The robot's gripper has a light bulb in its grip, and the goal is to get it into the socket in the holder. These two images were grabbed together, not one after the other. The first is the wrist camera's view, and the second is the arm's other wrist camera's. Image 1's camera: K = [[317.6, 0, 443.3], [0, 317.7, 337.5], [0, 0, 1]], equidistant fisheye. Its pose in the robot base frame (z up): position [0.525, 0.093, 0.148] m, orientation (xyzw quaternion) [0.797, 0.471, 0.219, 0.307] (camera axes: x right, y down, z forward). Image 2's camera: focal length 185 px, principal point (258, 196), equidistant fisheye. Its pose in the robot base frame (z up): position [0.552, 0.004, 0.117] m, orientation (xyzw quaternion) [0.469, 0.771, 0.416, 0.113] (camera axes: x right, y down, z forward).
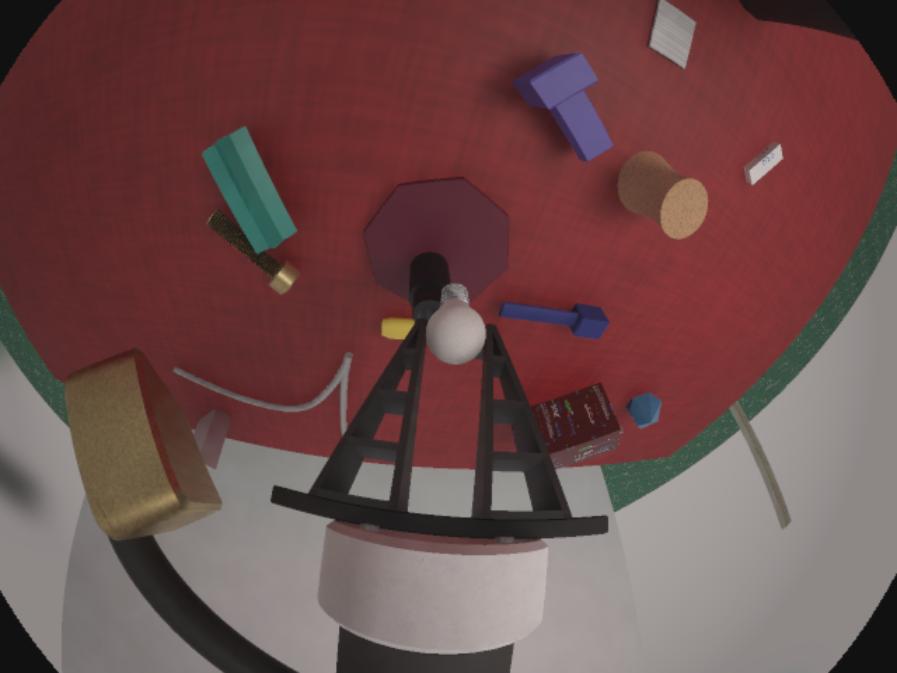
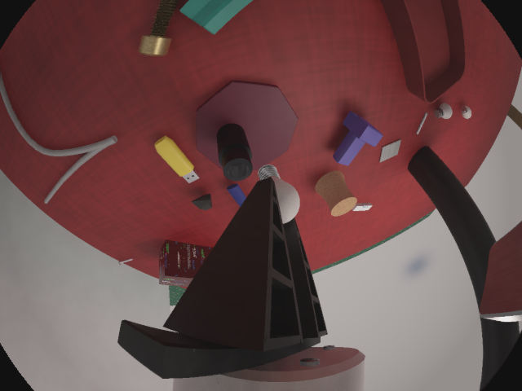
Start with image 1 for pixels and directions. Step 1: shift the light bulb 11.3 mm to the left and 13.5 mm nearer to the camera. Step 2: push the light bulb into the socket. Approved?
No. That move goes the wrong way. Swing the light bulb's back end 4 deg to the right, pivoting on its leading end. Shift the light bulb 11.3 mm to the left and 13.5 mm further from the camera. Then slide it straight in.
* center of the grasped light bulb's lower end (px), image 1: (454, 293)
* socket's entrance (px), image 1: (431, 315)
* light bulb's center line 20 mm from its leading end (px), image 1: (455, 323)
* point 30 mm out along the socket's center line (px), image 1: (434, 363)
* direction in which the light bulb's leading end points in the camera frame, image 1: [0.01, -0.70, 0.72]
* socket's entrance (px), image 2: (238, 170)
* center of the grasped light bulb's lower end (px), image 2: (267, 171)
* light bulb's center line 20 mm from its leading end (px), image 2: (275, 194)
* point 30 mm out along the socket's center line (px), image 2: (246, 210)
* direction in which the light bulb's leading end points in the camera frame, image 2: [-0.18, -0.71, 0.68]
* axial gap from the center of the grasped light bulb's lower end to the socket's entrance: 2.4 mm
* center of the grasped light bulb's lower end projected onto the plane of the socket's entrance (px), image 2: (266, 169)
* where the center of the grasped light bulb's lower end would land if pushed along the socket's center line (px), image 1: (454, 290)
